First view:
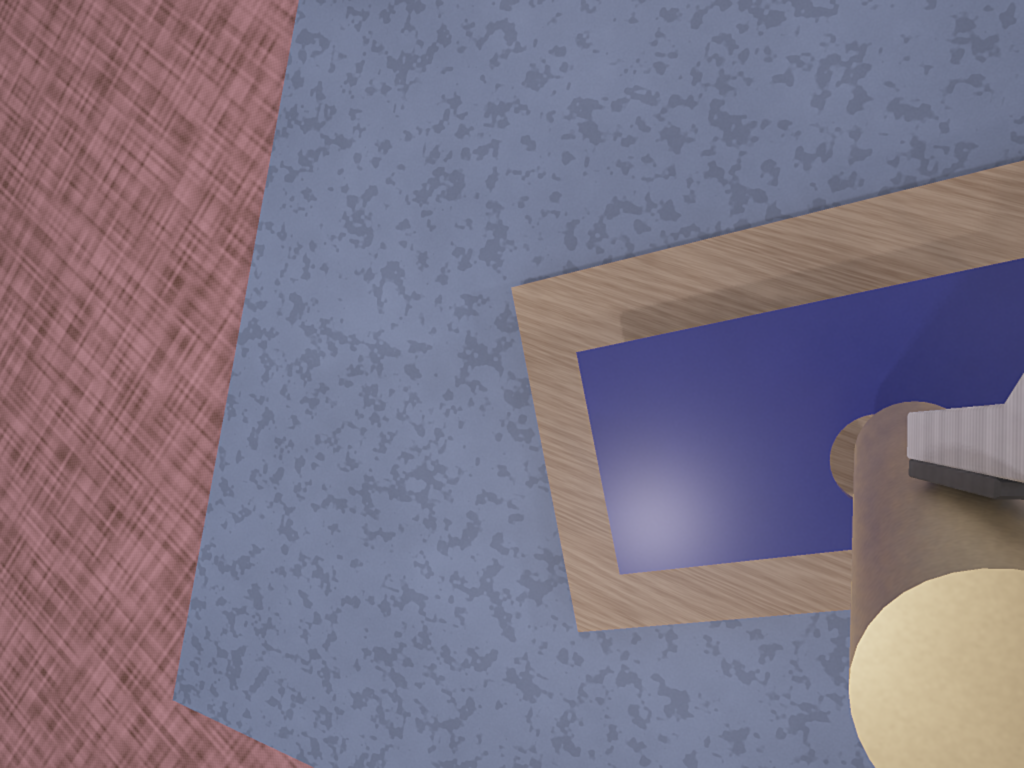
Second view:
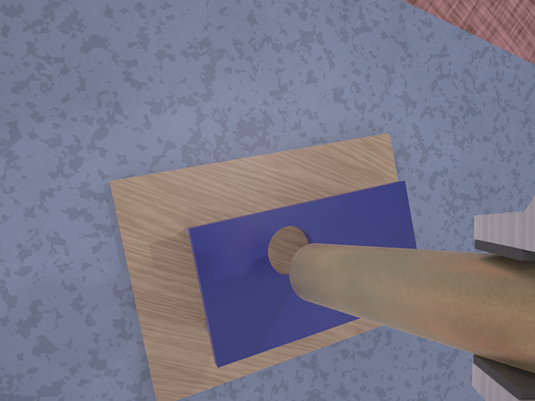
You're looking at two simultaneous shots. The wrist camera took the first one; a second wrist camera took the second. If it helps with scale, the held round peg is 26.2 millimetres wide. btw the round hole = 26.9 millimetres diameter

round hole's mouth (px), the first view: (881, 461)
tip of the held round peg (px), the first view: (915, 456)
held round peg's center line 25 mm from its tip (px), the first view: (923, 478)
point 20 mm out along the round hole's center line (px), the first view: (892, 472)
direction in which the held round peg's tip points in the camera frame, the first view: [0.42, -0.09, 0.90]
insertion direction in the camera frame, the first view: [0.33, -0.03, 0.94]
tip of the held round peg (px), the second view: (314, 272)
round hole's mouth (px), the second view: (291, 250)
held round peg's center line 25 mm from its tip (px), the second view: (348, 278)
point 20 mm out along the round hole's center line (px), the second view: (307, 255)
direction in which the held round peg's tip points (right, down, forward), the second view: [-0.42, 0.07, 0.91]
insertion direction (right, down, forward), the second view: [-0.33, 0.01, 0.94]
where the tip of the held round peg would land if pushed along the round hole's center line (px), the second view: (286, 262)
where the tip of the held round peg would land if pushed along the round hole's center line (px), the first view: (893, 440)

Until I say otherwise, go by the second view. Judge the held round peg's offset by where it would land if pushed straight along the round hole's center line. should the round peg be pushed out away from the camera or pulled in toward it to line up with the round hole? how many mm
pushed out away from the camera, 1 mm

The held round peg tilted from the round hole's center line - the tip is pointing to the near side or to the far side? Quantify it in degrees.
4.1° to the near side

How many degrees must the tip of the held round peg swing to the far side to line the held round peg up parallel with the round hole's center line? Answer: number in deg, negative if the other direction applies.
+4.1

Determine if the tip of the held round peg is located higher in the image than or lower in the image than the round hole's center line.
lower

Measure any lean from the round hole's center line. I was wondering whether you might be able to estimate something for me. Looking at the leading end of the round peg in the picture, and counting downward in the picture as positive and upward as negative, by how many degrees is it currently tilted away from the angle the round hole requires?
+4.9°

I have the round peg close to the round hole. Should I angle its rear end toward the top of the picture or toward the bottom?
Bottom

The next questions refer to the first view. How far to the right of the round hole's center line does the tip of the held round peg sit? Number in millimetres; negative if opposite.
+3

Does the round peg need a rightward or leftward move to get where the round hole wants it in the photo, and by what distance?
Leftward, 3 mm
